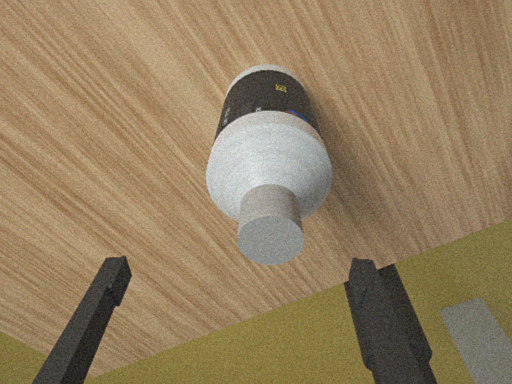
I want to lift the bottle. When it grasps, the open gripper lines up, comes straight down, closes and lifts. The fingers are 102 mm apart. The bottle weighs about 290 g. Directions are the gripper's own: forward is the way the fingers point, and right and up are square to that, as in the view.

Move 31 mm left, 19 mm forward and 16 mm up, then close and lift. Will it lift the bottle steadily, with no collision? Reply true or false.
false

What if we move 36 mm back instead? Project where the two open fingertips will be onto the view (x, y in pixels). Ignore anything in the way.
[98, 337] and [370, 340]

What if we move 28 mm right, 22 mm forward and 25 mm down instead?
[202, 267] and [385, 268]
